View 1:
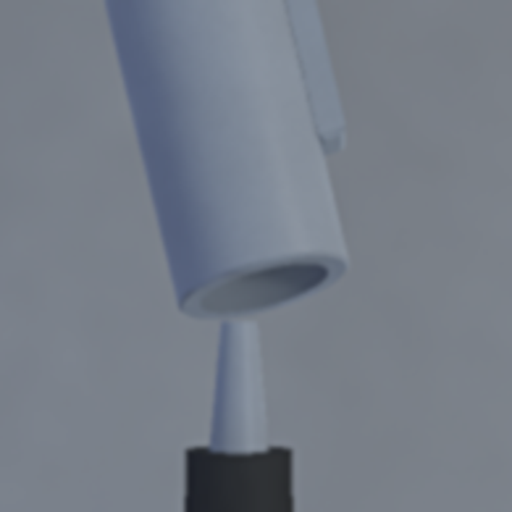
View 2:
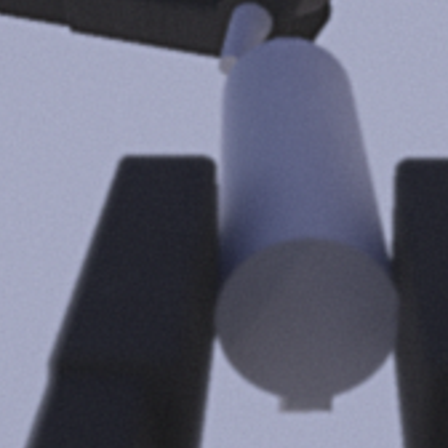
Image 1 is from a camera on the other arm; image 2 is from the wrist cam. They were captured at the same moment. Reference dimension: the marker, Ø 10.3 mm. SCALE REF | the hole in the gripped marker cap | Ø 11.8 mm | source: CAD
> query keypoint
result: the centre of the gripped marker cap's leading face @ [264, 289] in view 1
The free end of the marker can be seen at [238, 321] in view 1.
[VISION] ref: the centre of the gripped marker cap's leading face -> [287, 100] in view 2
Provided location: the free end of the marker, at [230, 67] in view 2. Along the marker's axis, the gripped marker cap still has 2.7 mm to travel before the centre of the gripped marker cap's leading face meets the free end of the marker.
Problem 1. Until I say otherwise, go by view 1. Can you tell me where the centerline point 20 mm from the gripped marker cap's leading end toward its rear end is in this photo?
[210, 68]
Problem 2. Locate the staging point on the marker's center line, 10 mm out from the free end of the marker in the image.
[238, 194]
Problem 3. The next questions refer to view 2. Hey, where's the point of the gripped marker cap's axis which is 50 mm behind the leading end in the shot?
[306, 302]
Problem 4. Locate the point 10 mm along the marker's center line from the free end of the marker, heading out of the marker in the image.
[209, 113]
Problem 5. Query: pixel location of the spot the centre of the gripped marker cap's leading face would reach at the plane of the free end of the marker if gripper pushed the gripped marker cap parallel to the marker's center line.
[292, 88]
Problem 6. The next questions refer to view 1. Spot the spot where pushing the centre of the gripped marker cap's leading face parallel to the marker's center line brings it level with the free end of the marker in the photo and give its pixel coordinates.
[264, 320]
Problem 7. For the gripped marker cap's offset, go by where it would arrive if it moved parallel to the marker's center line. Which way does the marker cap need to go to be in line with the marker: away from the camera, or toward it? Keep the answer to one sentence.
It needs to go toward the camera.
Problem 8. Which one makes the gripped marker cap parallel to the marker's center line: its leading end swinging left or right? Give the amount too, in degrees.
left, 14°
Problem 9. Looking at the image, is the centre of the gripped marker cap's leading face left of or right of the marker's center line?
right
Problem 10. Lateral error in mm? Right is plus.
2.2 mm
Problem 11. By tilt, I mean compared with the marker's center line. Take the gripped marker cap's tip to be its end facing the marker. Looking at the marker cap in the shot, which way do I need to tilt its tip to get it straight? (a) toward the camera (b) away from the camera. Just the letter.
b
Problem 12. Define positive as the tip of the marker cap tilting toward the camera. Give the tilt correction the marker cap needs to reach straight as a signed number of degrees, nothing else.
-15
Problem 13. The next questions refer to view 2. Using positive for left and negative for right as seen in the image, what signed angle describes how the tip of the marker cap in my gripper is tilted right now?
8°
